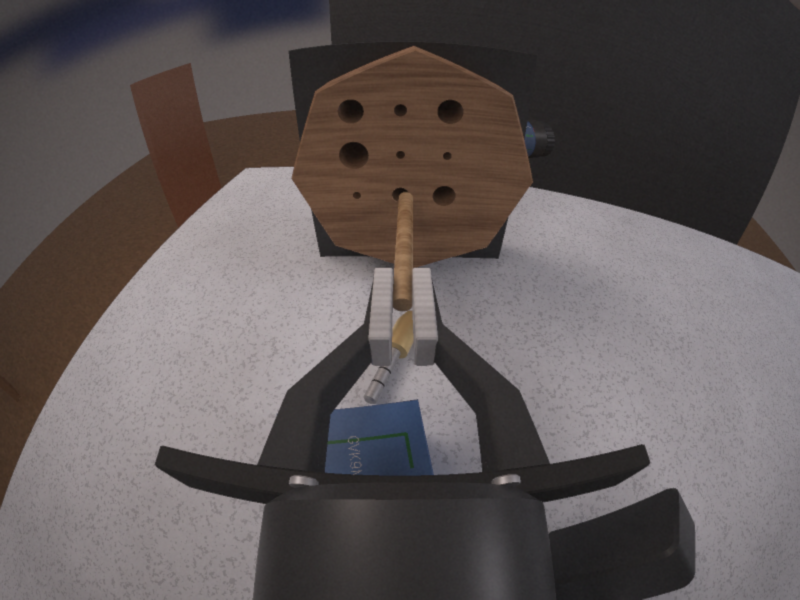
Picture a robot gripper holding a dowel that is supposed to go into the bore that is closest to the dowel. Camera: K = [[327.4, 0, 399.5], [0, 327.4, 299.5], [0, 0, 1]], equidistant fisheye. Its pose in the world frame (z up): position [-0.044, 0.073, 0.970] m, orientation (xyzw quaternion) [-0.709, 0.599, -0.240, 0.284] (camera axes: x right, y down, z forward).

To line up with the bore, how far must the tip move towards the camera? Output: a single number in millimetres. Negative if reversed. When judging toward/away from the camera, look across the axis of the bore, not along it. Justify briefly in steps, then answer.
Tip at (405, 198), bore at (400, 195)
Gap along the axis ≈ 6.6 mm
Pushed straight in, it lands at (405, 191)
Its miss has a component of 3.4 px closer to the camera
Scale that way ≈ 1.81 px/mm
Offset = 3.4 / 1.81 = 1.9 mm
Answer: -1.9
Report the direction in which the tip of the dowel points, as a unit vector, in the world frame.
[0.99, 0.14, 0.06]
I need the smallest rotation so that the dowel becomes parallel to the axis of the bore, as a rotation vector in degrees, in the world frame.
[0, 3, 1]
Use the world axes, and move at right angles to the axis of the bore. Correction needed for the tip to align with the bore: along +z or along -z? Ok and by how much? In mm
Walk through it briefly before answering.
Move right ≈ -2.6 mm, along [0.15, -0.99, -0.01]
Move farther from the camera ≈ 1.9 mm, along [0.00, 0.01, -1.00]
z: -2.6 × -0.01 + 1.9 × -1.0 = -1.9 mm
Answer: 1.9 mm -z
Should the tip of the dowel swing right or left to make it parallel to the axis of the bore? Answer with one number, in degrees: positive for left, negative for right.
1
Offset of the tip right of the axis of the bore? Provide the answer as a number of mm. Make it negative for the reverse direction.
2.6
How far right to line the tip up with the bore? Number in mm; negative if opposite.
-2.6
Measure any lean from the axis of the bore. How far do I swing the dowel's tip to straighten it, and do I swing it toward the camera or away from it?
3°, away from the camera
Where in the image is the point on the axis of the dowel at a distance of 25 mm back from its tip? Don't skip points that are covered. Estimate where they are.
(404, 230)
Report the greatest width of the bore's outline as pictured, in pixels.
17
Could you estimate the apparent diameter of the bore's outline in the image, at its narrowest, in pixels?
14
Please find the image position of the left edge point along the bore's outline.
(392, 195)
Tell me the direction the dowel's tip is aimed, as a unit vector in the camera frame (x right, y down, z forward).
[0.03, -0.76, 0.65]
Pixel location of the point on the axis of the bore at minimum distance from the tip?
(400, 201)
